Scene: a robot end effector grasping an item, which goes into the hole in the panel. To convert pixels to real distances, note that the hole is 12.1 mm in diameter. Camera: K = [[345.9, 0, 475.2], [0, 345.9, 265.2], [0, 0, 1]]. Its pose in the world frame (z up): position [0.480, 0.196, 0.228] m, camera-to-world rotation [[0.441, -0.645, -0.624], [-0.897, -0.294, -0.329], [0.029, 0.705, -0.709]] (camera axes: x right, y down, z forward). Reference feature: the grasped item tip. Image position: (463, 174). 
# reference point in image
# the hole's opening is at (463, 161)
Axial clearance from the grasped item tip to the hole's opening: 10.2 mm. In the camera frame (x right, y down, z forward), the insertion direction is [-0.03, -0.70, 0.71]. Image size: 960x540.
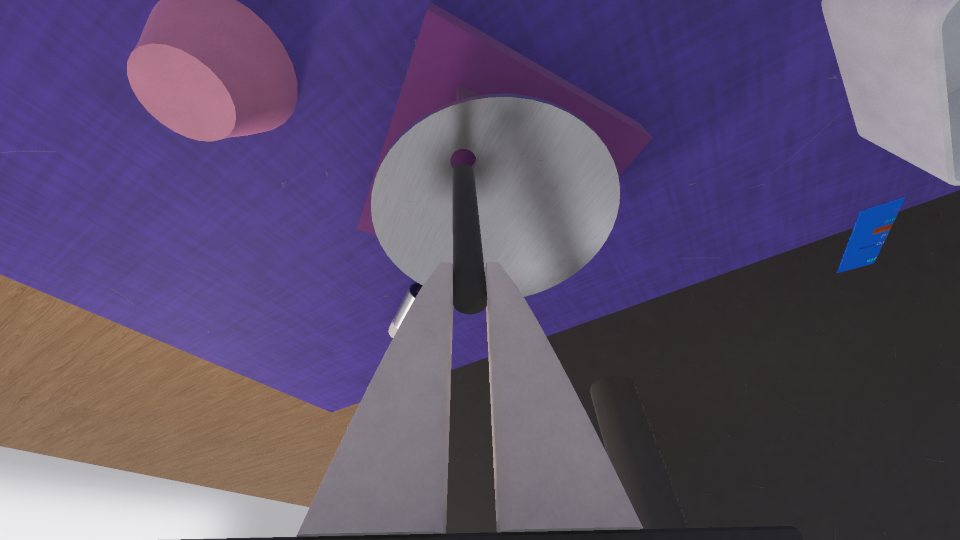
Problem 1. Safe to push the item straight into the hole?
Not yet. Tilt the item's tail end 4 degrees away from the viewer, pivoting on its leading end. Then guide it straight in.
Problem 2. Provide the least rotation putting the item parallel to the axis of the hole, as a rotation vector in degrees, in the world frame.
[1, -4, 0]
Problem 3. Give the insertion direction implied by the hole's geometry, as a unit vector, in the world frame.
[0.00, 0.00, -1.00]
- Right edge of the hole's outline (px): (476, 161)
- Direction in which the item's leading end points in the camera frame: [-0.05, -0.65, 0.75]
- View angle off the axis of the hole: 28 degrees
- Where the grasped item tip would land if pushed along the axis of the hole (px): (463, 162)
